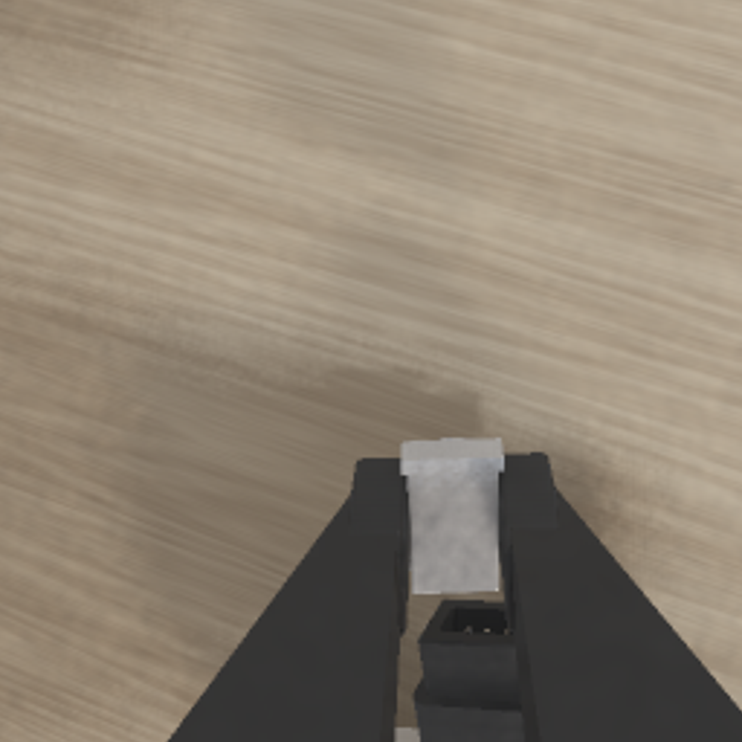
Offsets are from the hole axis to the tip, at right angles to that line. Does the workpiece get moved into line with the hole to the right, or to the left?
right
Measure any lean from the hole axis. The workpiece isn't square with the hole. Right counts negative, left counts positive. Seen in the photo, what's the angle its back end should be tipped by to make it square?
7°
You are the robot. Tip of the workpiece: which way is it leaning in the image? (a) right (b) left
b
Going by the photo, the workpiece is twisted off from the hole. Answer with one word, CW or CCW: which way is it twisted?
CCW
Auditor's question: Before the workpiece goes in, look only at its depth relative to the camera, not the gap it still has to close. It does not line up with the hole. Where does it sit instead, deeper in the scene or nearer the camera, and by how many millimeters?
Nearer the camera, 6.5 mm
